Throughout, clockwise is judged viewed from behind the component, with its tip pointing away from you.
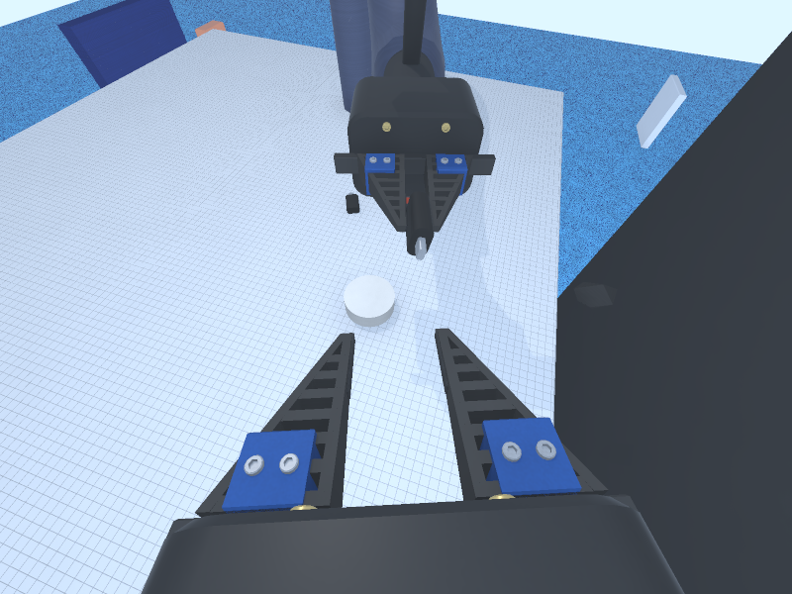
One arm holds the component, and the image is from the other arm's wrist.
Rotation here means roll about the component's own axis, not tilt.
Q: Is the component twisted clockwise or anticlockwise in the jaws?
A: anticlockwise
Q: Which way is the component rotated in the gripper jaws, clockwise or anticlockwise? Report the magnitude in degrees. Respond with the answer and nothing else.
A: anticlockwise, 12°
